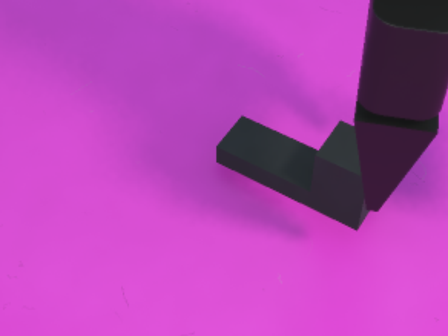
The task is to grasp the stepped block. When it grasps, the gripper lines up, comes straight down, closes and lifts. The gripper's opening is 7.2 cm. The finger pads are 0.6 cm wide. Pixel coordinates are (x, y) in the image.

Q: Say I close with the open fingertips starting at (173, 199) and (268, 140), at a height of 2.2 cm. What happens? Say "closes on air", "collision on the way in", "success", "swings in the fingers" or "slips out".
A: closes on air
